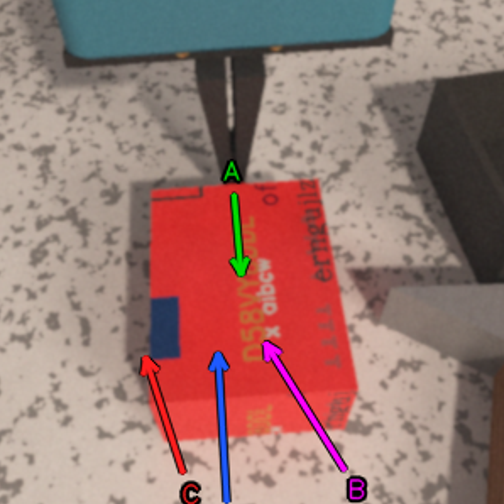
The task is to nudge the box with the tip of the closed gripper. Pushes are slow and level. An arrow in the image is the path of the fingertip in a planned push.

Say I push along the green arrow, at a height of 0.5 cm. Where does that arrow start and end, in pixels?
From (234, 195) to (241, 273)

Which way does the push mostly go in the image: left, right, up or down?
down

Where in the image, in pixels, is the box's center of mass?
(244, 305)

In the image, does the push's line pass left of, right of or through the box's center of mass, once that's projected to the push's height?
Through it

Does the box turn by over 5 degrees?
No.
